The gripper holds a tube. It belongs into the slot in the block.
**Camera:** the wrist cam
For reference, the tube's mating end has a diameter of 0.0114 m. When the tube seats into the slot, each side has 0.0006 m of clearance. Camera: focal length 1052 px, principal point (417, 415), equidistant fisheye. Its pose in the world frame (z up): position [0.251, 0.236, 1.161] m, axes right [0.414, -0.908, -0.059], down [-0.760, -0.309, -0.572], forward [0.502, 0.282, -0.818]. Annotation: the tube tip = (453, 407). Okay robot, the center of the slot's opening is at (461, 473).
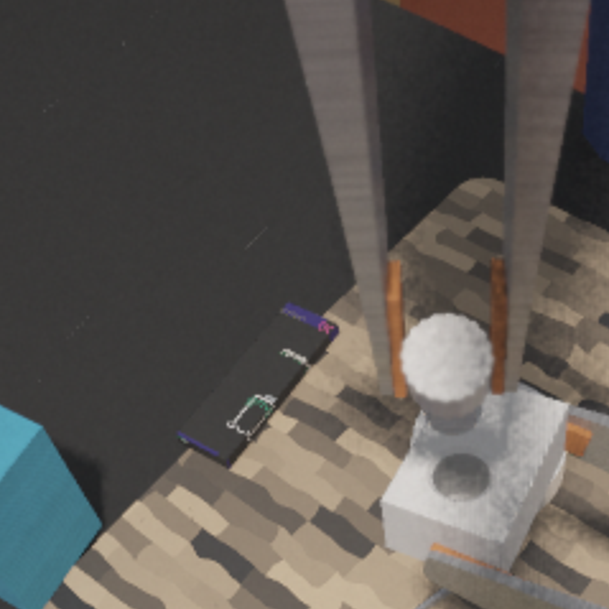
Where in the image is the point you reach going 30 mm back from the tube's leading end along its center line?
(448, 369)
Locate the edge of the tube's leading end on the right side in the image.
(479, 406)
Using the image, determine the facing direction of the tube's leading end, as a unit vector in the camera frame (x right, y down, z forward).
[0.06, 0.20, 0.98]
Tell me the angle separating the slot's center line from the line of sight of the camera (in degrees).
36°
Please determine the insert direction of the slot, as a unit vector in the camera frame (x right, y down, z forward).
[0.04, 0.63, 0.77]
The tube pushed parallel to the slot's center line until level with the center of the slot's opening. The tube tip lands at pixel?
(454, 491)
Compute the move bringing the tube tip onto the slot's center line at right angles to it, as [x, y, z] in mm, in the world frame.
[5.1, 0.6, -0.4]
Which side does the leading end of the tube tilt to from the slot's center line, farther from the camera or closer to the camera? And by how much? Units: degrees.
Farther, 28°
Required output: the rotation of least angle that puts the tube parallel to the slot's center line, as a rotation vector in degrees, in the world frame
[-10, 26, 0]
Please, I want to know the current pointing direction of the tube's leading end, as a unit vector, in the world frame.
[0.36, 0.16, -0.92]
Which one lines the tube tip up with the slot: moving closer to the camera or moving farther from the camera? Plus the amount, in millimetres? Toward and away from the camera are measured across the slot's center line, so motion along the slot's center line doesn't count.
Farther, 5 mm
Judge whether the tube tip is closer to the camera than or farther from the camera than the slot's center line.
Closer
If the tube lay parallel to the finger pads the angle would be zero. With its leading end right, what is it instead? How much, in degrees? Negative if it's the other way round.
1
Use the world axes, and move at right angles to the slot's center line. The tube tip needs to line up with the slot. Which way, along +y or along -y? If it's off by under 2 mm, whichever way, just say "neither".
neither
